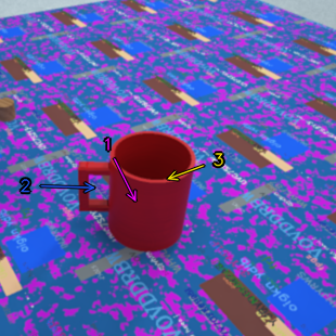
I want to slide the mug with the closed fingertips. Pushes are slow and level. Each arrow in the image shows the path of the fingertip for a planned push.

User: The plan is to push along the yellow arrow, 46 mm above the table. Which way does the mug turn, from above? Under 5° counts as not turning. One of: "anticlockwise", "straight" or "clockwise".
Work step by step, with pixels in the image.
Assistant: The push goes from (203, 165) to (168, 178).
In the image, it goes mostly left.
The center of mass is at (141, 195). Projected to the push's height, it's at (142, 187).
The push's line passes through the center of mass.
Pushing left, through the center of mass, slides it with almost no turn.
Answer: straight
